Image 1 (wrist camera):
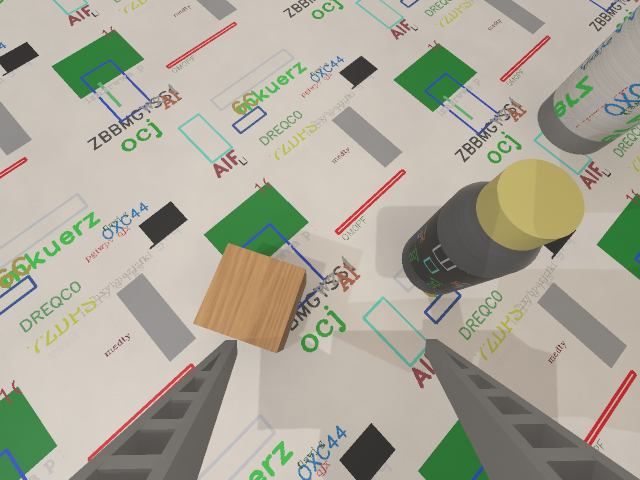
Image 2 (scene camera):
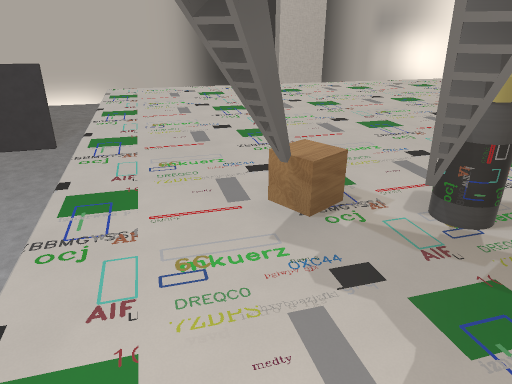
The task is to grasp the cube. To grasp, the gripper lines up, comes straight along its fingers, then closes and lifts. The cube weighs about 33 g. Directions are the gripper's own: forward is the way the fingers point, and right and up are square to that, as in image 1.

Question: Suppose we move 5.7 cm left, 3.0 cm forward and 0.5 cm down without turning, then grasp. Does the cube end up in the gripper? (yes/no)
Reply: no
